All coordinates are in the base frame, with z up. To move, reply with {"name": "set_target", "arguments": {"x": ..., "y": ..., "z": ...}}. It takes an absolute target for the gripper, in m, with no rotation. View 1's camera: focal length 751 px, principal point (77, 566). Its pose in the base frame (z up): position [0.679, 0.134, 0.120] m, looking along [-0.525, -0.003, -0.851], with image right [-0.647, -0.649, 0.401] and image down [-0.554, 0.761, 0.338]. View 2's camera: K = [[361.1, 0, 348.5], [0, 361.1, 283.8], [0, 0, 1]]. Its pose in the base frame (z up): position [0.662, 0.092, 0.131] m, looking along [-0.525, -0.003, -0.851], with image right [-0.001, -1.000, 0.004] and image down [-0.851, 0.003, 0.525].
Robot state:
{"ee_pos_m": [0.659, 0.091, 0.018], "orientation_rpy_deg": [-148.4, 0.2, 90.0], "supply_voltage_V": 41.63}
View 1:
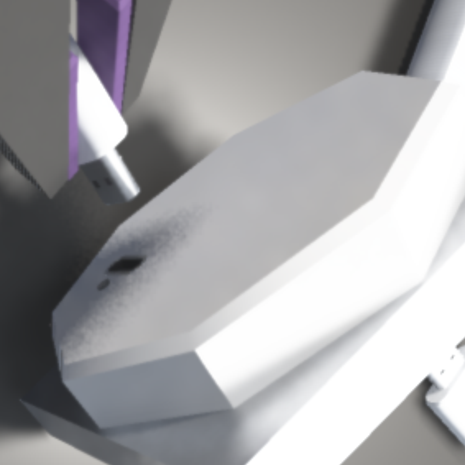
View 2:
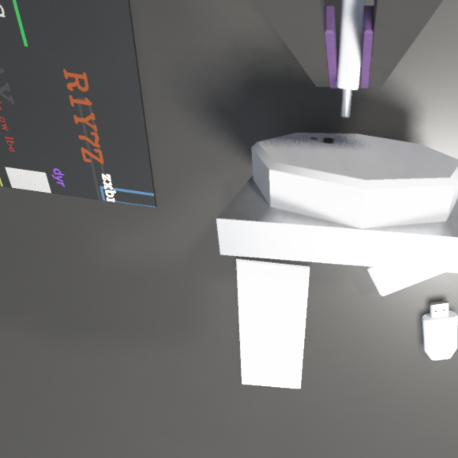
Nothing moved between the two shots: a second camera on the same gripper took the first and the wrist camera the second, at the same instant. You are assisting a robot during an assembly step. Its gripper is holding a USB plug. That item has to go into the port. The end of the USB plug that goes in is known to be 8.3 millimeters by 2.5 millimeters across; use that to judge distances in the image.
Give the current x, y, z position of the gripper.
[0.659, 0.091, 0.018]
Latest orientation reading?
[-148.4, 0.2, 90.0]
